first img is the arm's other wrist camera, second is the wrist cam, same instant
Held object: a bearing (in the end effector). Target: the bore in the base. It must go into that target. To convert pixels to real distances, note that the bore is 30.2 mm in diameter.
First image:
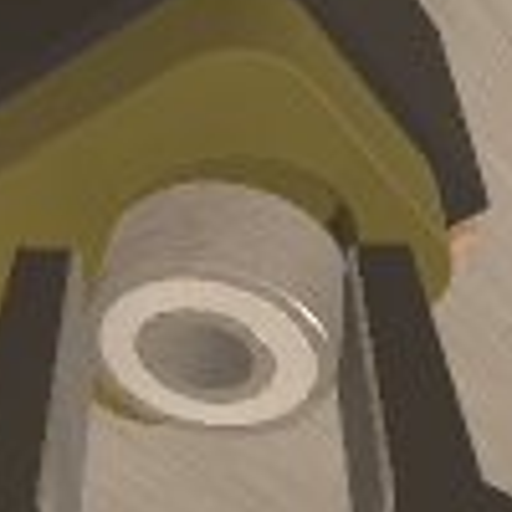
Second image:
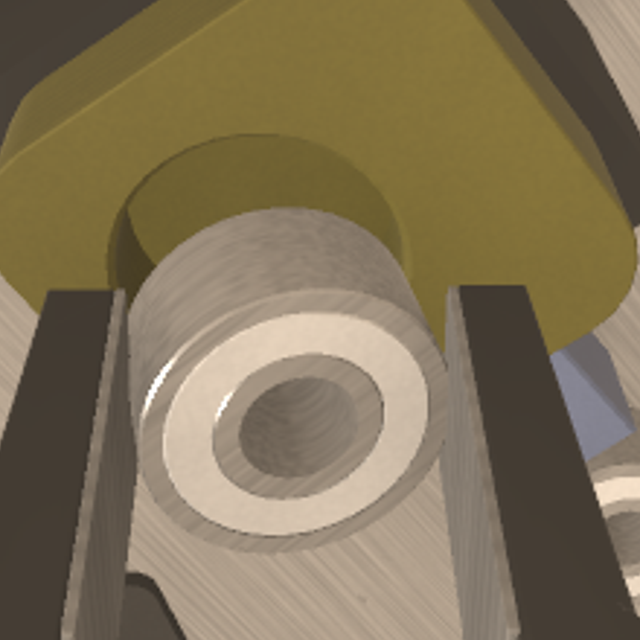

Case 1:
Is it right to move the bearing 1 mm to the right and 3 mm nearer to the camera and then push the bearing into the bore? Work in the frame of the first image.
No. That move goes the wrong way. Swing the bearing's back end 11° to the right, pivoting on its leading end. Shift the bearing 1 mm to the right and 3 mm further from the camera. Then push it straight in.
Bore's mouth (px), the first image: (235, 253)
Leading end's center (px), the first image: (227, 275)
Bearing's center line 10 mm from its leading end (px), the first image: (211, 335)
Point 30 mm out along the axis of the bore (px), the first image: (240, 441)
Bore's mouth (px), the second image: (259, 268)
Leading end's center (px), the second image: (269, 335)
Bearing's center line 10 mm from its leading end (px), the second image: (291, 401)
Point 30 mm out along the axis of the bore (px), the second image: (255, 477)
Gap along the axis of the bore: 7 mm
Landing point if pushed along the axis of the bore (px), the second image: (269, 293)
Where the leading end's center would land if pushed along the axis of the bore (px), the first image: (226, 235)
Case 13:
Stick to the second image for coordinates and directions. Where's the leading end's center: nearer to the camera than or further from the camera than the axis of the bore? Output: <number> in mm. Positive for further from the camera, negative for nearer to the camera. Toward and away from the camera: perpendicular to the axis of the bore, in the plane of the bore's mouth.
3
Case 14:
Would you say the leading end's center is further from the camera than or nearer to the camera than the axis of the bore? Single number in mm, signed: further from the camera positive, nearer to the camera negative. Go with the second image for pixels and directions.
3
